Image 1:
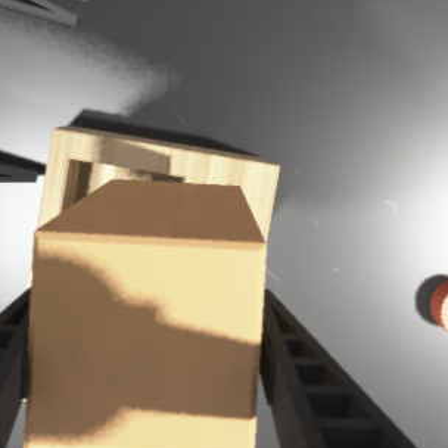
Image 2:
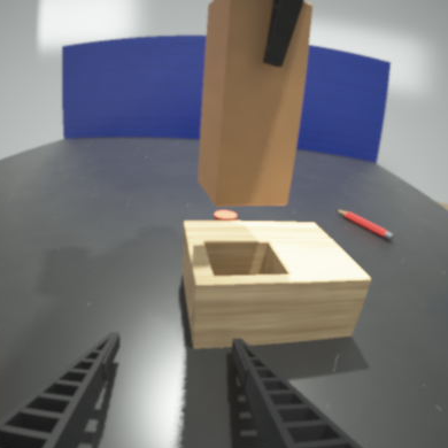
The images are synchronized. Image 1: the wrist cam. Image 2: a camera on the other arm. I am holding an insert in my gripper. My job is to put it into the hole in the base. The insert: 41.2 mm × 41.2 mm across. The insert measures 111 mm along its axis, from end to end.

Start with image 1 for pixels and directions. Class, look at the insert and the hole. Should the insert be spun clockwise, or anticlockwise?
clockwise
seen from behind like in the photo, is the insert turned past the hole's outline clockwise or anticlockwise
anticlockwise
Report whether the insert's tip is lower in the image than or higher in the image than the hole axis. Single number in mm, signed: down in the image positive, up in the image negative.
2.1
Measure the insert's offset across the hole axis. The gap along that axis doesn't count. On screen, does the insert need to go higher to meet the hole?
Yes
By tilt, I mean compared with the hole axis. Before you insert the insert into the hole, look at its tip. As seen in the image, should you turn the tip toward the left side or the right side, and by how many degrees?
The left side, 3.4 degrees
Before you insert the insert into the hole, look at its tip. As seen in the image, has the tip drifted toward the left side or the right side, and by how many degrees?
The right side, 3.4 degrees
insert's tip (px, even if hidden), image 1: [172, 245]
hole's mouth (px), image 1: [117, 224]
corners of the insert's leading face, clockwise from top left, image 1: [115, 182], [236, 188], [229, 307], [109, 301]
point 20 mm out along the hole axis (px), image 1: [114, 233]
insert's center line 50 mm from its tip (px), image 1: [163, 279]
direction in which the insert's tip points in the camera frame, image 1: [-0.02, -0.04, 1.00]
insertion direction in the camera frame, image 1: [-0.08, -0.05, 1.00]
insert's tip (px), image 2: [239, 193]
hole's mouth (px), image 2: [244, 256]
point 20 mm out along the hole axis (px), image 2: [248, 223]
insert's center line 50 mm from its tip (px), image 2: [248, 107]
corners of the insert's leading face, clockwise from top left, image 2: [200, 183], [258, 182], [284, 205], [216, 206]
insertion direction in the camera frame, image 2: [-0.05, 0.86, 0.50]
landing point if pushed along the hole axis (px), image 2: [235, 241]
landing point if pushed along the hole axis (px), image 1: [171, 229]
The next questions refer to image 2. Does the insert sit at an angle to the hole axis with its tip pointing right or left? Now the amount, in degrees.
left, 0.9°
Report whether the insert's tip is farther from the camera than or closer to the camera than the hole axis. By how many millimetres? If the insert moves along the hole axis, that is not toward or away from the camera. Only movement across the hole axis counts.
farther, 18.7 mm
